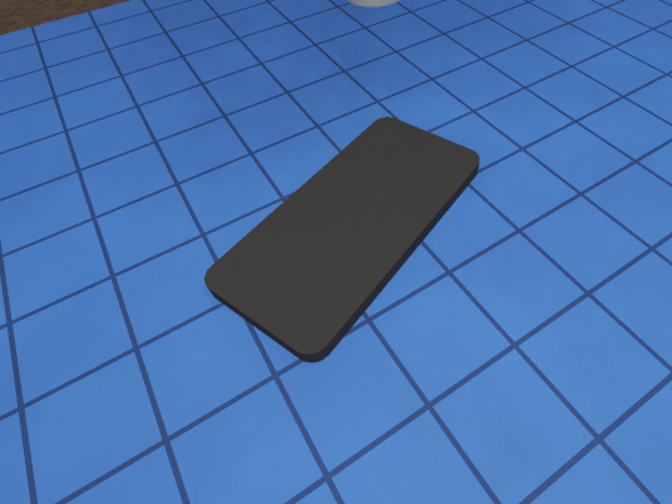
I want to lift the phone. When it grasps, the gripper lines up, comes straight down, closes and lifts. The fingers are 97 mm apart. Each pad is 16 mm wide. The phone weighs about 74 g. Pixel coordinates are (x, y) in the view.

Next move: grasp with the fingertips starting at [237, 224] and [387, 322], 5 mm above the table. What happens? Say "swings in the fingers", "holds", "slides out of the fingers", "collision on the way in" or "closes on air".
holds
